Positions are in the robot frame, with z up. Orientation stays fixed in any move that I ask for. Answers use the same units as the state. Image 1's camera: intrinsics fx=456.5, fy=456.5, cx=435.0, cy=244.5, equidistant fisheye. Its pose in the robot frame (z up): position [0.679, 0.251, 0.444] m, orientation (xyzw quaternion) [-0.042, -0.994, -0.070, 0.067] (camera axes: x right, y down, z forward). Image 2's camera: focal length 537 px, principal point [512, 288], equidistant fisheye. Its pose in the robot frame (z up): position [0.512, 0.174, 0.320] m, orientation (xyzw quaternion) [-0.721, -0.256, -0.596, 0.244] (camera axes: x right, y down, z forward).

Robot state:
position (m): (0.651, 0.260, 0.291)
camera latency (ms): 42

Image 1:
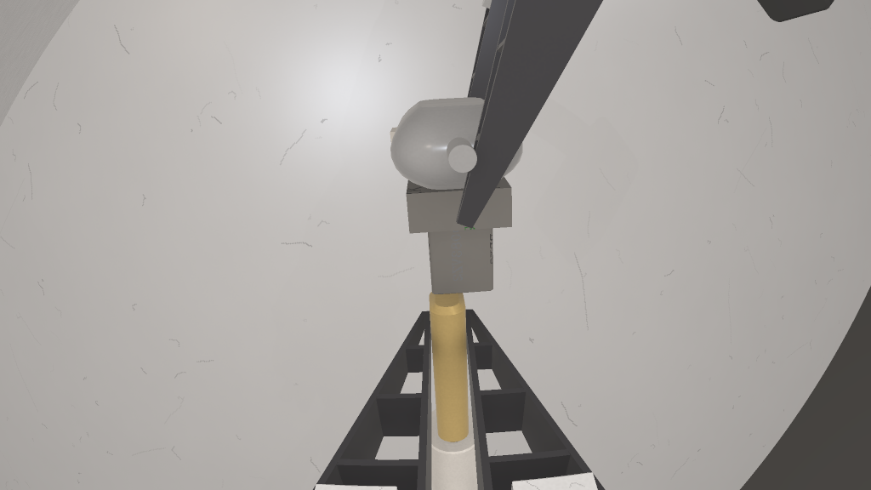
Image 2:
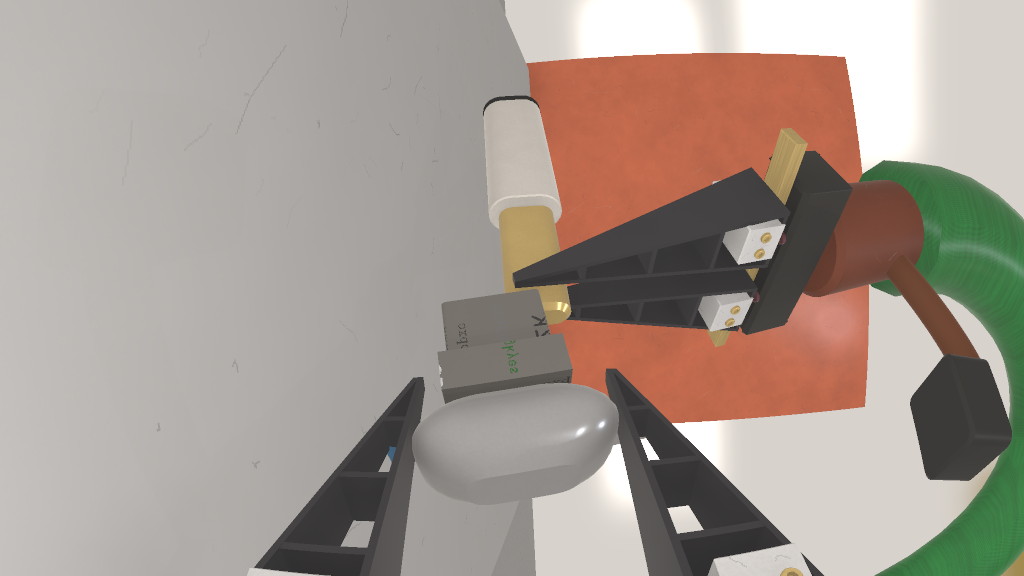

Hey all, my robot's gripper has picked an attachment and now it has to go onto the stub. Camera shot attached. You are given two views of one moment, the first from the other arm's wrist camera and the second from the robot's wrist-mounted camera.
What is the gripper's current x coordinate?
0.651 m

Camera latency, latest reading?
42 ms

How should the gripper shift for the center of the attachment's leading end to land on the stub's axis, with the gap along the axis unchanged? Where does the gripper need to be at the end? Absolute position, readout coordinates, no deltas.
(0.659, 0.262, 0.306)
